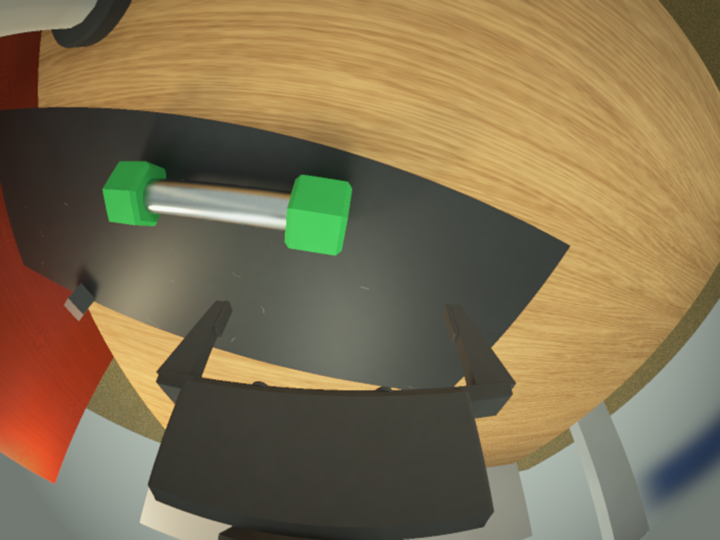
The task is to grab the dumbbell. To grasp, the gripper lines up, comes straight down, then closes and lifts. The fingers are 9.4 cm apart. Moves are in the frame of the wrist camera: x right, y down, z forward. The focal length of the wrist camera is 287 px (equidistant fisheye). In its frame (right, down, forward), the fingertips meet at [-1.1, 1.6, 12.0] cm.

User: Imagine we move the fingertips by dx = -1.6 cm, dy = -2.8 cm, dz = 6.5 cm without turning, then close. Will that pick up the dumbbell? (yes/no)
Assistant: no

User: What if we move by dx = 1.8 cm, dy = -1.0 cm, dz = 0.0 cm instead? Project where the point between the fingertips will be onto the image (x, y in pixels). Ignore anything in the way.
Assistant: [376, 286]

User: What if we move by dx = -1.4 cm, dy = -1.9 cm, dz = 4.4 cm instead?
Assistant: [317, 264]

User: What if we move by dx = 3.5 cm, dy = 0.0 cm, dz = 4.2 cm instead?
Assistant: [402, 298]

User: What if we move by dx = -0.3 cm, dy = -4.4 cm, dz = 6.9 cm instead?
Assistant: [339, 227]

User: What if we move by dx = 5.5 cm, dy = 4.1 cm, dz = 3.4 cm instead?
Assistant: [437, 369]

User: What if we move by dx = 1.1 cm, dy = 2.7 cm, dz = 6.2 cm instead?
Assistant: [360, 337]

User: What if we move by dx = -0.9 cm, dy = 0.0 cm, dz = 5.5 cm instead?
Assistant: [328, 296]

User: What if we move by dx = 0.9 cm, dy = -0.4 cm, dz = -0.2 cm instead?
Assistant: [355, 300]
